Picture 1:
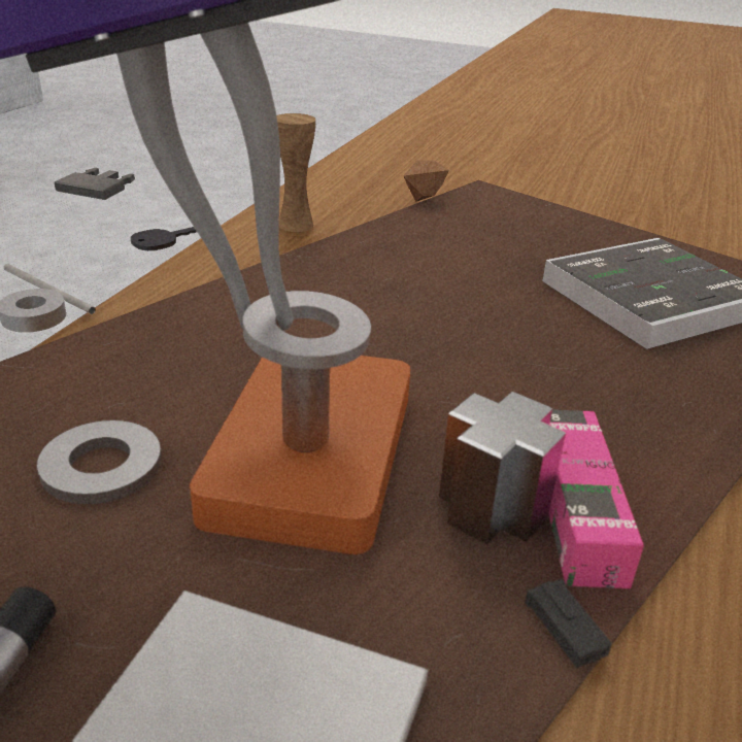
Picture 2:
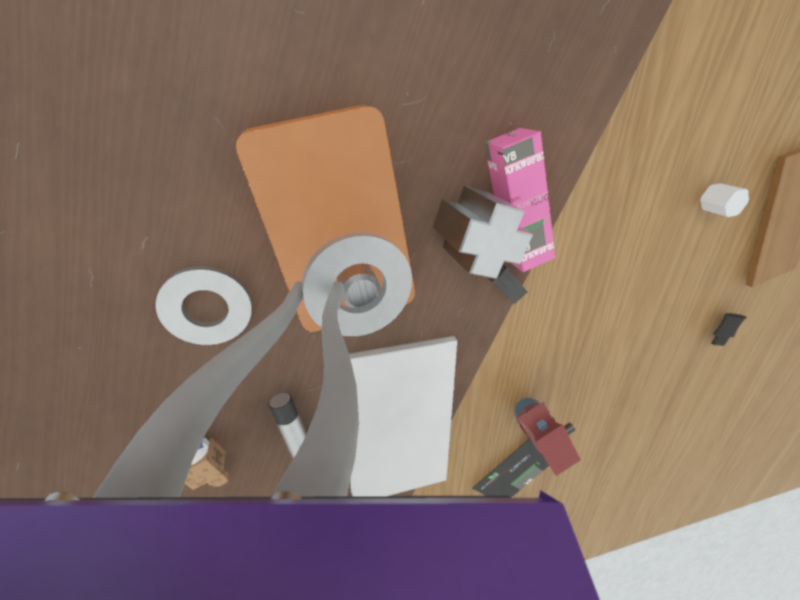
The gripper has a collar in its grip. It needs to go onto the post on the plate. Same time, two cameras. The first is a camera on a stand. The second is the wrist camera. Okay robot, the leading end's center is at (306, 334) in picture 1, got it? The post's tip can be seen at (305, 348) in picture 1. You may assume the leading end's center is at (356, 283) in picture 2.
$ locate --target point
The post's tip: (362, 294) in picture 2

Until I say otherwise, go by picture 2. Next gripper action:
Tilt the collar's tail end 4° left, pivoting on its leading end. Shift the collar 6.6 mm farther from the camera. Then push it straight on.
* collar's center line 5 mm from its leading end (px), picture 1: (307, 322)
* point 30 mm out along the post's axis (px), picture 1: (305, 269)
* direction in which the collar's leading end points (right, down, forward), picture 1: [-0.11, 0.83, 0.55]
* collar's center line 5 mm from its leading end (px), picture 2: (359, 288)
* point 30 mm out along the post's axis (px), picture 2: (377, 331)
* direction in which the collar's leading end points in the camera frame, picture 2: [-0.35, -0.45, 0.82]
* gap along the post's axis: 1.7 mm
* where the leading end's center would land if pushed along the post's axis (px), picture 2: (356, 281)
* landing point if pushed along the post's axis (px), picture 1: (306, 338)
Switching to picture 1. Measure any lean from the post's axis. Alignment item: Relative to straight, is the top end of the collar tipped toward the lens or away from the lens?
The top end is tipped 2° toward the lens.
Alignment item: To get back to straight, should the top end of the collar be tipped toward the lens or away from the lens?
The top end should be tipped 2° away from the lens.
